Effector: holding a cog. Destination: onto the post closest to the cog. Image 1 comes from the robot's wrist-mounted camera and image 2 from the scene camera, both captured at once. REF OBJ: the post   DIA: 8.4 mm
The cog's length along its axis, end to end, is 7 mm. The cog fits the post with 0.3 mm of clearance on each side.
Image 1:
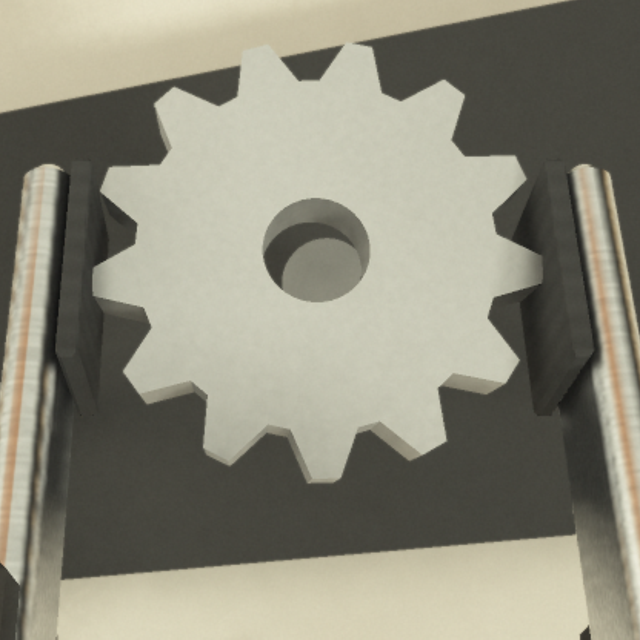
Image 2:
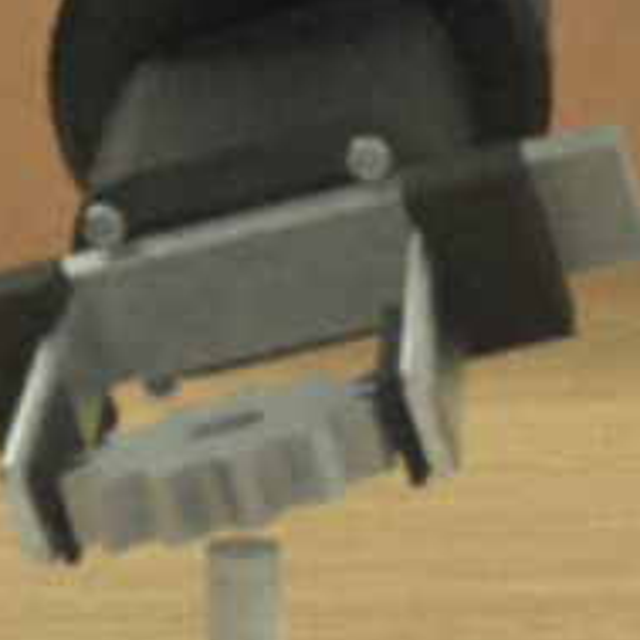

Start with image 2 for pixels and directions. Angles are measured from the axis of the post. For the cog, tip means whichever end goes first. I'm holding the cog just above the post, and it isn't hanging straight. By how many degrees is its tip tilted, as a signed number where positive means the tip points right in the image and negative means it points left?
15°
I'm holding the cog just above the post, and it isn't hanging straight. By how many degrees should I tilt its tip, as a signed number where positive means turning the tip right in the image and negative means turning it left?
-15°
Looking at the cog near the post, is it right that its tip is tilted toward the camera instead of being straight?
Yes
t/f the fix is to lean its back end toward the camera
true
